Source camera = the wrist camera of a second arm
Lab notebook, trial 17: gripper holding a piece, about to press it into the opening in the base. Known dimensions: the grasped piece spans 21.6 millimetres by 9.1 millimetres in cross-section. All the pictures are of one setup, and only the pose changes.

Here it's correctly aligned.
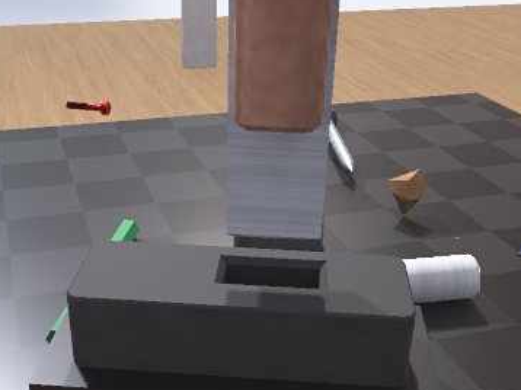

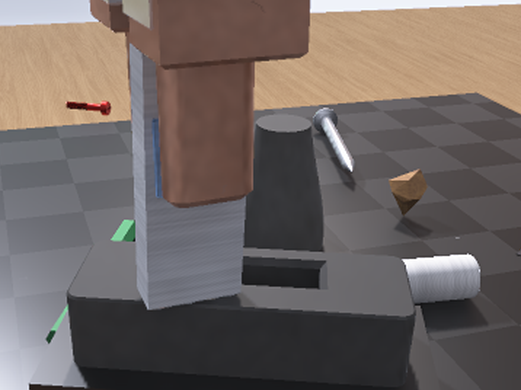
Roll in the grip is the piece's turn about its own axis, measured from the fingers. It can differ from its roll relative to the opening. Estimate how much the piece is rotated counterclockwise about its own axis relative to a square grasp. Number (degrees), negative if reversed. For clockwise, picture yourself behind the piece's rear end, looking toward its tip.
0
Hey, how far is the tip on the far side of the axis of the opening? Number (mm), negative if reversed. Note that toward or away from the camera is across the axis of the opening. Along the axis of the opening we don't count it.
-11.6
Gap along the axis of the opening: 0.4 mm

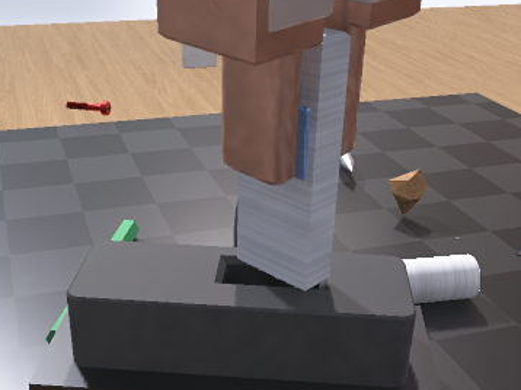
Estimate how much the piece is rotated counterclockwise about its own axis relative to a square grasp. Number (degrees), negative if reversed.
0
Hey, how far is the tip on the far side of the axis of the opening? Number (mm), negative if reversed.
-0.2
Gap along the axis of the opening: 0.4 mm

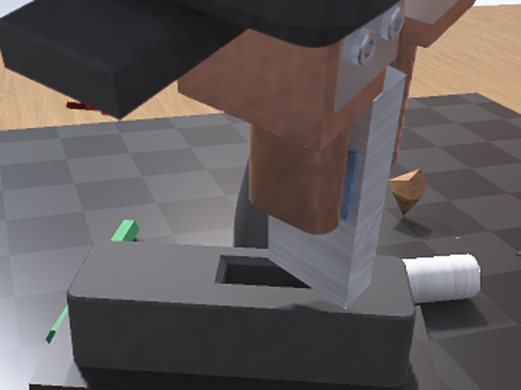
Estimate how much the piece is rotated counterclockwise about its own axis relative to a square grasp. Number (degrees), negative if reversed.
-6
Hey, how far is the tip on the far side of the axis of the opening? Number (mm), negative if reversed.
-10.5
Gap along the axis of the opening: 6.0 mm

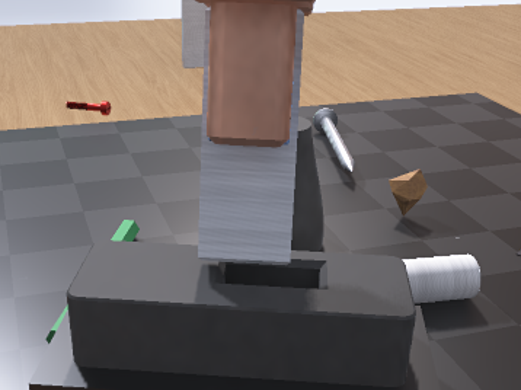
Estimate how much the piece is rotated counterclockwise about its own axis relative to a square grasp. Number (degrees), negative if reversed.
0
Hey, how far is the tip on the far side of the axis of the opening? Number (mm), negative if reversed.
0.3
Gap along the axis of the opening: 2.8 mm

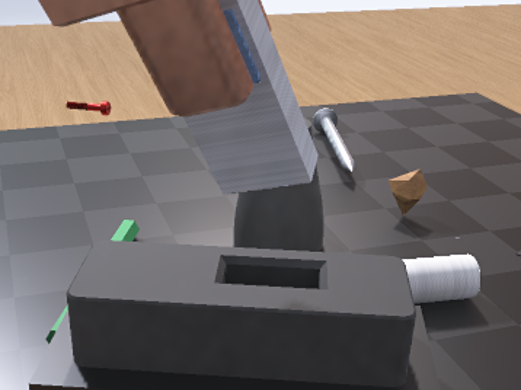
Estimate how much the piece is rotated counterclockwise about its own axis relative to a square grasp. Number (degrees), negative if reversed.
-2
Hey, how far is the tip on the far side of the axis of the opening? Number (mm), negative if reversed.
3.0
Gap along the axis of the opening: 23.0 mm

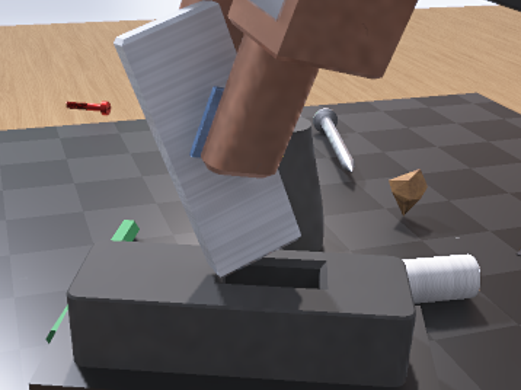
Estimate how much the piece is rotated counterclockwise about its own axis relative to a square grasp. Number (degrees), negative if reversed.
-2
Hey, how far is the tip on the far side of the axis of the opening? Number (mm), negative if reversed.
-0.2
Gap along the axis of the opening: 4.9 mm

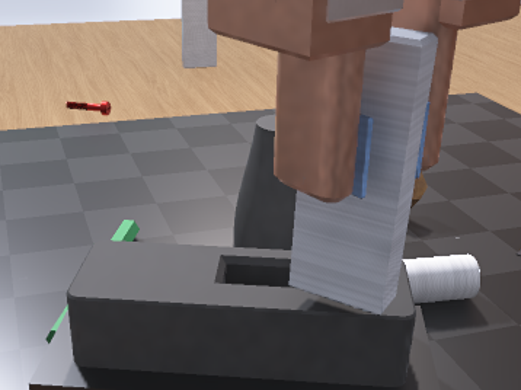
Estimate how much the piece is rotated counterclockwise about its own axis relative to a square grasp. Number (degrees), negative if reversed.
20
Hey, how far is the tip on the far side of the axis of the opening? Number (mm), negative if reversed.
-14.0
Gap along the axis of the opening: 3.5 mm
